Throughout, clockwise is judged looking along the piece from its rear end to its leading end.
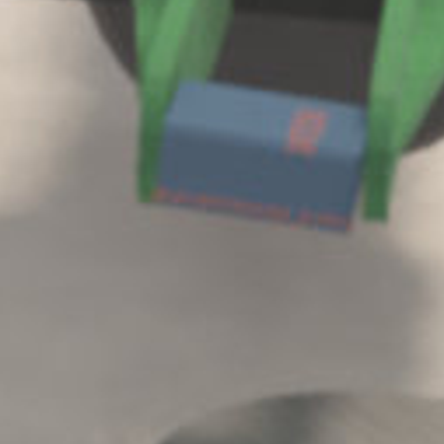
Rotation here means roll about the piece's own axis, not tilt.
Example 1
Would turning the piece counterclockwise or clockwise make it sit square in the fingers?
clockwise
